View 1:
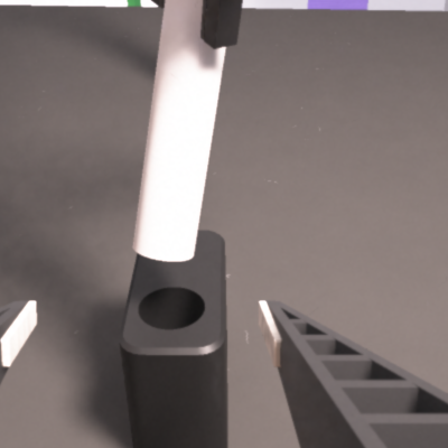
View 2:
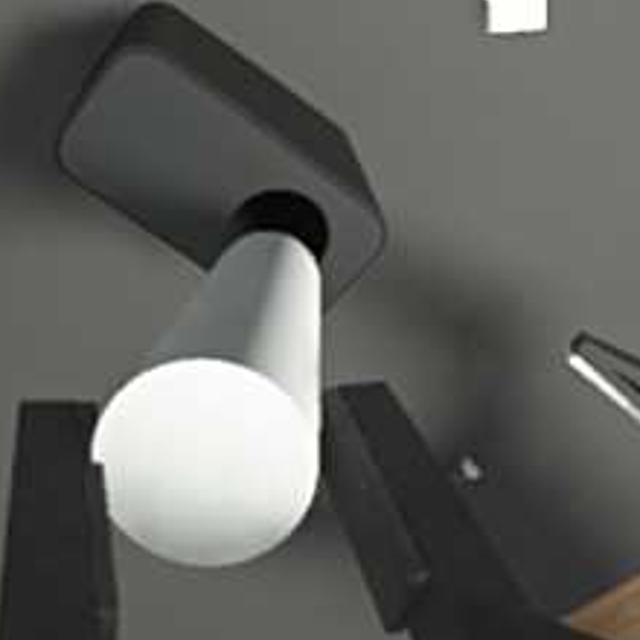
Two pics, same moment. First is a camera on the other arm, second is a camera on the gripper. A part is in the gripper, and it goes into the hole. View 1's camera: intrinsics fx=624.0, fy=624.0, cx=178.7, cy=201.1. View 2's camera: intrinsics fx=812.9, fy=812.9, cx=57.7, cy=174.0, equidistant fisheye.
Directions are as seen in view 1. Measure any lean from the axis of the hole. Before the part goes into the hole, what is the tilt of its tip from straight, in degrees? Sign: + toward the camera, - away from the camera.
+15.5°
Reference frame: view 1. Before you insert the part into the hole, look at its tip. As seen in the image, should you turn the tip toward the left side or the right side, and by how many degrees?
The right side, 12.1 degrees
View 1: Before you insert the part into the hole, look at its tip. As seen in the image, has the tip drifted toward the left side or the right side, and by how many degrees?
The left side, 12.1 degrees
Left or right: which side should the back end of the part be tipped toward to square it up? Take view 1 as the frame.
Left
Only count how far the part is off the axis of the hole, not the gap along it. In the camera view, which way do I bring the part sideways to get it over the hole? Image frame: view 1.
To the right
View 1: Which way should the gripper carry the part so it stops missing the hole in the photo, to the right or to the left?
It should carry it to the right.
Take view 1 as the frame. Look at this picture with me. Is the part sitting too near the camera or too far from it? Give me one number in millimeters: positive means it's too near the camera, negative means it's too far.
-4.0 mm
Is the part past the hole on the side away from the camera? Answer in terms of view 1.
Yes
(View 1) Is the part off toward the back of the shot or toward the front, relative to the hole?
Toward the back
